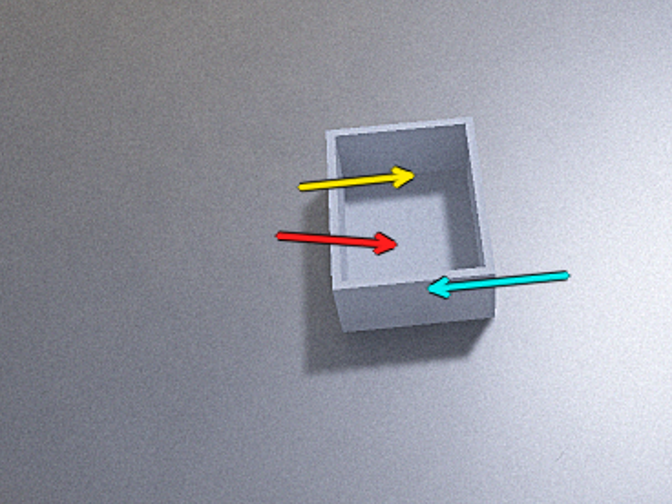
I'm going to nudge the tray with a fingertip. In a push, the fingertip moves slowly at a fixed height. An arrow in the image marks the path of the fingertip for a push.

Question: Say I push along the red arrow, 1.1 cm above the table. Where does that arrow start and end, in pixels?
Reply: From (279, 235) to (392, 244)

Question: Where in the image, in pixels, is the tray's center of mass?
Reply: (409, 227)

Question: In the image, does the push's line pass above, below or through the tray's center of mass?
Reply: Below it

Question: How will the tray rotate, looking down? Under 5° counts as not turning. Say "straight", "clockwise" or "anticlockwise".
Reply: anticlockwise
